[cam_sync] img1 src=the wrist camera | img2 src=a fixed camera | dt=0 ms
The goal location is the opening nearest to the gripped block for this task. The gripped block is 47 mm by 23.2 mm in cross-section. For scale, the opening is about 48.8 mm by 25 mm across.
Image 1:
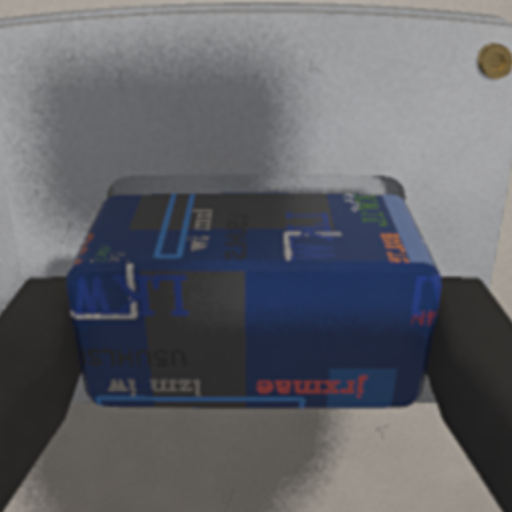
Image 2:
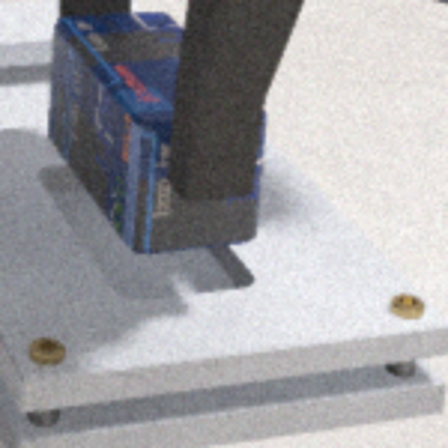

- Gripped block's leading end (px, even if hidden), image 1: (254, 259)
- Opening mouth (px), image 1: (256, 244)
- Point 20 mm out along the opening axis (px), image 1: (256, 306)
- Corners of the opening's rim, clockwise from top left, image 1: (104, 176), (407, 176), (393, 308), (119, 308)
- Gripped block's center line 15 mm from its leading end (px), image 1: (253, 309)
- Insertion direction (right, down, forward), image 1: [0.03, -0.56, 0.83]
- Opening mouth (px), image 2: (140, 223)
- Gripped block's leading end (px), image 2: (146, 186)
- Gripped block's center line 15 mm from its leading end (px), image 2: (152, 107)
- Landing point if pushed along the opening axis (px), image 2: (143, 222)
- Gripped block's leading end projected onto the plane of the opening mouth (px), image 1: (254, 240)

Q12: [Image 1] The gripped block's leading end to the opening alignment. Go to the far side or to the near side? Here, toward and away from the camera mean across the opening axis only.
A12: Far side

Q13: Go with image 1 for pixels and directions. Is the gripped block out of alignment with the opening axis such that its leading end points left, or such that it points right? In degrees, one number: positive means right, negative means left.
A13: 0

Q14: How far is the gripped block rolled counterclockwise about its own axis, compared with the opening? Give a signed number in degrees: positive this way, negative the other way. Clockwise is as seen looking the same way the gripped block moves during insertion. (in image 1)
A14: 0

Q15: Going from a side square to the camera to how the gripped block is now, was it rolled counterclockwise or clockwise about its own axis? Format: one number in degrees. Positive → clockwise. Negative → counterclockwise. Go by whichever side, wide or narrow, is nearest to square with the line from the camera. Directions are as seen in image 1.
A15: 0

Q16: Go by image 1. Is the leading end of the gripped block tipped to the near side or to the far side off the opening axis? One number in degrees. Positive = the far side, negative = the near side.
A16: 0
